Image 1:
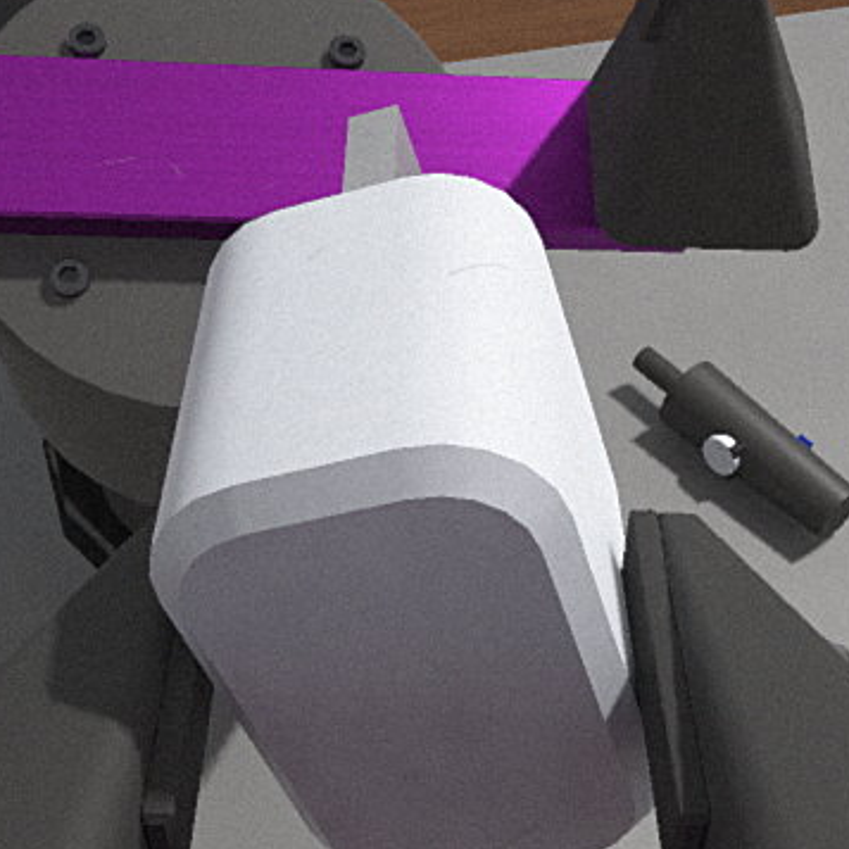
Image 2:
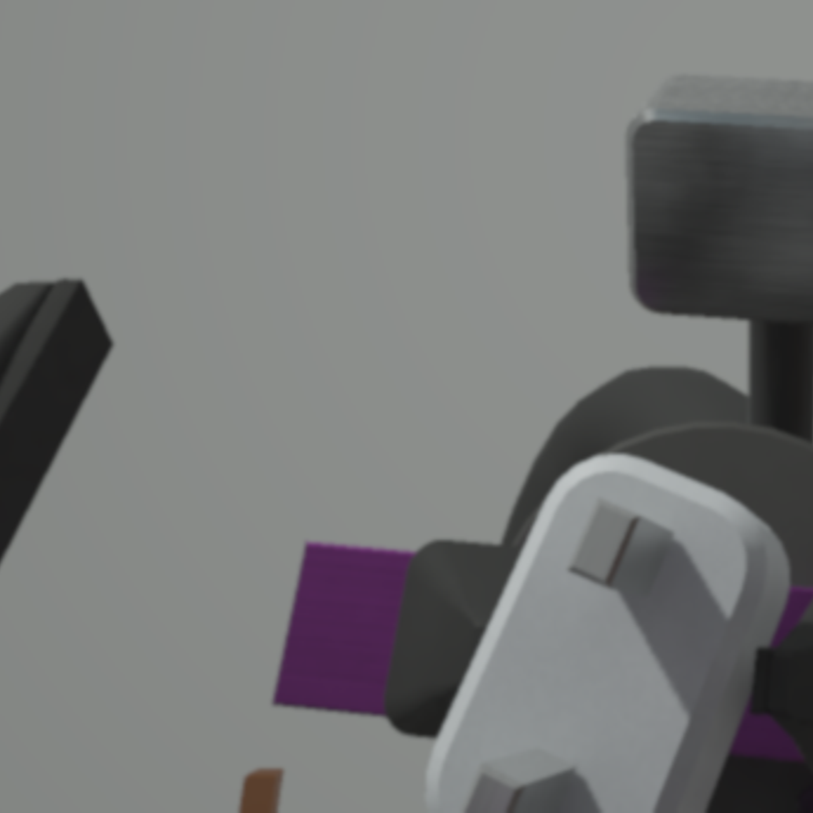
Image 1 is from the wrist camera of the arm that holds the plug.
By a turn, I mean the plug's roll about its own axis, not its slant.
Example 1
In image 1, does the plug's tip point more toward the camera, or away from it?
Away
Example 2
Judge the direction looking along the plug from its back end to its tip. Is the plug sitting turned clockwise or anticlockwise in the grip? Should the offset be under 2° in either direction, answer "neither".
Anticlockwise
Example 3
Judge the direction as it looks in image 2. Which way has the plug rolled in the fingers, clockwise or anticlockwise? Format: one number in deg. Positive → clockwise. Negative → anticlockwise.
+17
